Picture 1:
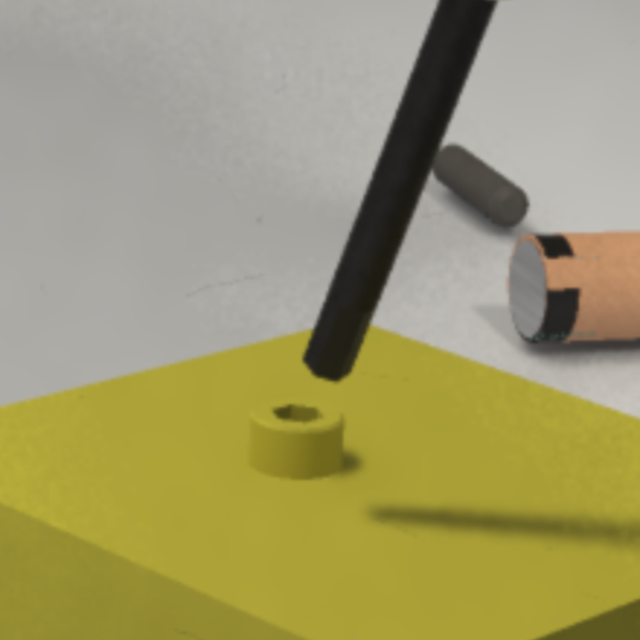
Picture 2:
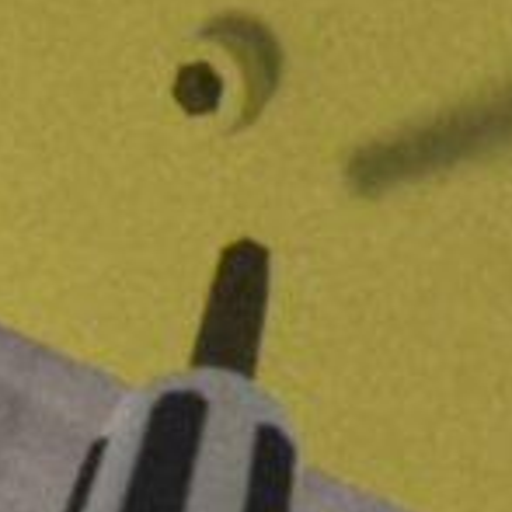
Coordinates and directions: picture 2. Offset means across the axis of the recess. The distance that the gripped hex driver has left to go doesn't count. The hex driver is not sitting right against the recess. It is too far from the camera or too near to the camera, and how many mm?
Too near to the camera, by 5.5 mm.
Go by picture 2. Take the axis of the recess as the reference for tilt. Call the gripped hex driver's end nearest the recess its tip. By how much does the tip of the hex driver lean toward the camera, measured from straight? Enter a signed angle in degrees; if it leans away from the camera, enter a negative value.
-17°
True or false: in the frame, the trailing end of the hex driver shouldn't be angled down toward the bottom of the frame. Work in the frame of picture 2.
True
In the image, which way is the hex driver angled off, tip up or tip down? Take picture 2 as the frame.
Tip up
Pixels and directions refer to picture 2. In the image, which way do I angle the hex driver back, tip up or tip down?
Tip down
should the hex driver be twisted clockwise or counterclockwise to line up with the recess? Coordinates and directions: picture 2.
clockwise
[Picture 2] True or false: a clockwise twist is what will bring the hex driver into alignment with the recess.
True
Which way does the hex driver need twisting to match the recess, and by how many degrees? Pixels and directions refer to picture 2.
Clockwise, 16°
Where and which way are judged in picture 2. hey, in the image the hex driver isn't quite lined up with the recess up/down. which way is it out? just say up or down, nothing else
down
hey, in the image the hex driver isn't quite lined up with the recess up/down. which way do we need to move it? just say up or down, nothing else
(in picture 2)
up
